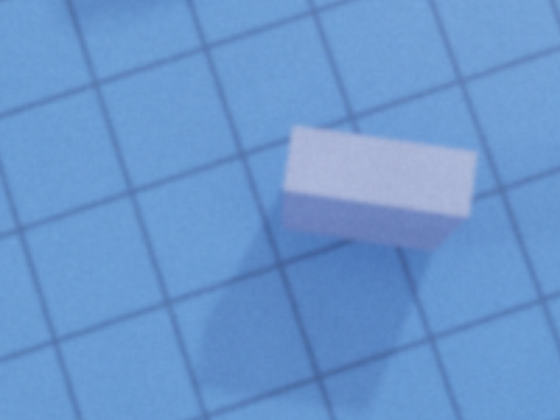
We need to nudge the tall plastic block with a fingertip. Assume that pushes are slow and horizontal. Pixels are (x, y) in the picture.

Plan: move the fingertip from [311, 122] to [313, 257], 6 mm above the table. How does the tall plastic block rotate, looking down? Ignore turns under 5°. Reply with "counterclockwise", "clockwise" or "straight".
counterclockwise
